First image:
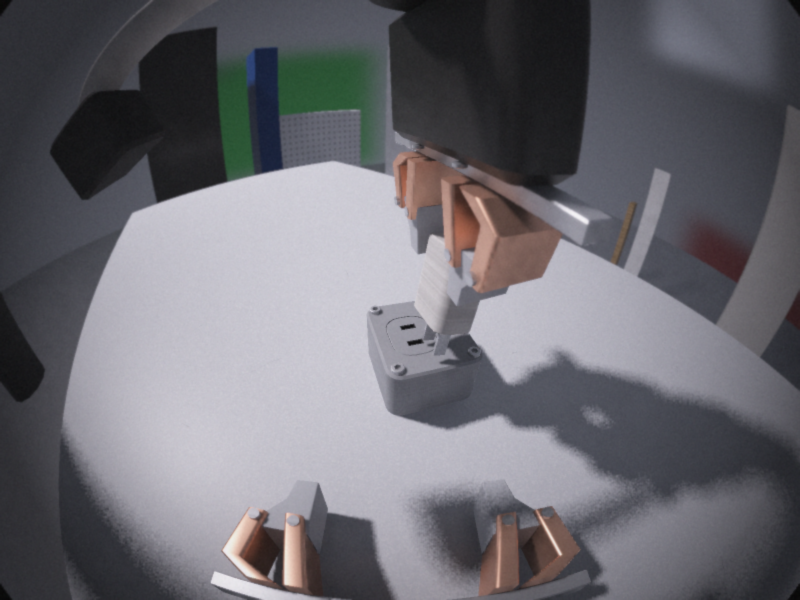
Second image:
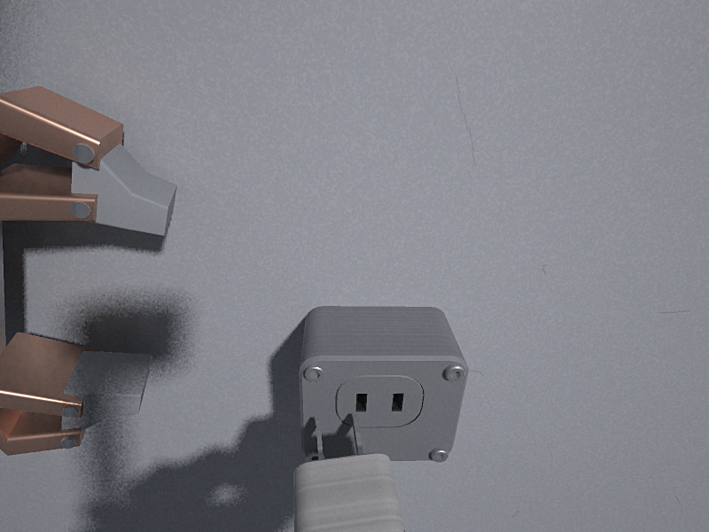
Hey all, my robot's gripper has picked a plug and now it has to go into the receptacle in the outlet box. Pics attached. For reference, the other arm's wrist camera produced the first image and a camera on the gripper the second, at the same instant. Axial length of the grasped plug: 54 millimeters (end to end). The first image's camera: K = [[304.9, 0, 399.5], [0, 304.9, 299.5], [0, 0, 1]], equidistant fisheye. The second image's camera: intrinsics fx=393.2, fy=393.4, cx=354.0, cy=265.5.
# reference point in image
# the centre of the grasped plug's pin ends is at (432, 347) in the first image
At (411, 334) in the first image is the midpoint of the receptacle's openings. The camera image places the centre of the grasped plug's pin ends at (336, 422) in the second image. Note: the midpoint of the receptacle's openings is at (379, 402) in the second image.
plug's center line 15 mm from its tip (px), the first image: (440, 321)
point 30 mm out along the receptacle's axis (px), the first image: (414, 286)
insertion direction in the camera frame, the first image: [-0.03, 0.82, 0.58]
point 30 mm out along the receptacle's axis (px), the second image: (389, 483)
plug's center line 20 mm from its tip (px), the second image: (343, 481)
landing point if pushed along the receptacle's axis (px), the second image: (336, 415)
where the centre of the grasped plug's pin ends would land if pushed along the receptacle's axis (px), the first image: (432, 351)

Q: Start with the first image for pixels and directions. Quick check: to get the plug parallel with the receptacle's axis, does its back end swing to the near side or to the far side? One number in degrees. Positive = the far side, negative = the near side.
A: -10

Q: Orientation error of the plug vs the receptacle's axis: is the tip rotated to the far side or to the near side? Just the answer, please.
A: near side

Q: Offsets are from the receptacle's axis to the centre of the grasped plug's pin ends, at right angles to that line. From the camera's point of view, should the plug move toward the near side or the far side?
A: Toward the far side.

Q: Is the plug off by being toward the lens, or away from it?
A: Toward the lens, 11 mm.

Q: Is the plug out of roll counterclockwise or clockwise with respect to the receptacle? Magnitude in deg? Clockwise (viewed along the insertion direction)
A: counterclockwise, 2 deg

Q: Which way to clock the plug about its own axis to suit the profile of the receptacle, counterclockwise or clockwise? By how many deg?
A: clockwise, 2 deg

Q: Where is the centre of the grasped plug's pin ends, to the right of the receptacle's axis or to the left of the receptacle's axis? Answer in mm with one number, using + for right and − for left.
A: 12

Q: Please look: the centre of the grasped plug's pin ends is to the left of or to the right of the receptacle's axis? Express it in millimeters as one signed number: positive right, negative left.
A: 12

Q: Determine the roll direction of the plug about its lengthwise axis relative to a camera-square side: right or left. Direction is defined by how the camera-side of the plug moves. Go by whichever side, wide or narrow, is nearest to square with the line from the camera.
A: right

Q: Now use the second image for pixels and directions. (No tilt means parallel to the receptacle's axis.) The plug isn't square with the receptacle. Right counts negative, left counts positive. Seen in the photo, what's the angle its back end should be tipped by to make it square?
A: 5°
